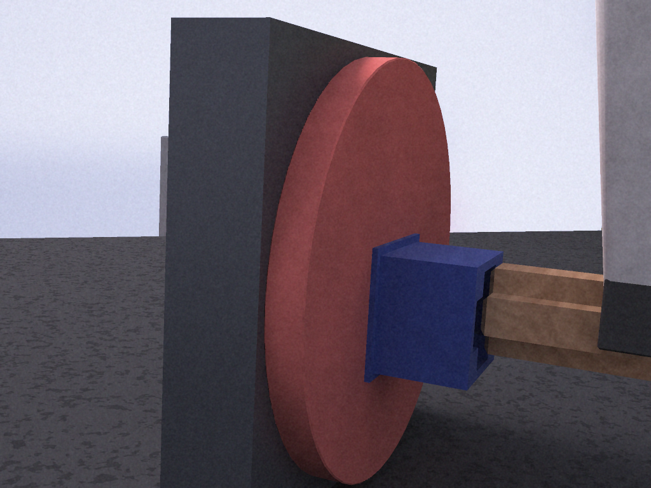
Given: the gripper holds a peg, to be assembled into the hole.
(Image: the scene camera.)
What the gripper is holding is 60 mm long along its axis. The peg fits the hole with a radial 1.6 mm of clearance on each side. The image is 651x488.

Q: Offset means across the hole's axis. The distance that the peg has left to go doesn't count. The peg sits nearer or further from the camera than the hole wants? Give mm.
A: Further, 3 mm.
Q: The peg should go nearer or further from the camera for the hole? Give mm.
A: Nearer, 3 mm.
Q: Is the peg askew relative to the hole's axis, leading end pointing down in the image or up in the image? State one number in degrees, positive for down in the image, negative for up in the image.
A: 0
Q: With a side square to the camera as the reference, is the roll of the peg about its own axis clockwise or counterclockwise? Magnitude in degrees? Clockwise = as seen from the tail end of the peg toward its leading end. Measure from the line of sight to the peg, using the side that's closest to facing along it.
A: Counterclockwise, 13°
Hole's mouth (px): [486, 317]
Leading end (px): [490, 307]
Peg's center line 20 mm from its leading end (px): [570, 318]
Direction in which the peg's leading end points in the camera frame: [-0.91, -0.11, 0.39]
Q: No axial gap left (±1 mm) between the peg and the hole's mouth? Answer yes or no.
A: Yes
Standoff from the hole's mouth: 0 mm
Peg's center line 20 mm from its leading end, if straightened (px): [570, 318]
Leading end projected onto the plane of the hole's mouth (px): [490, 307]
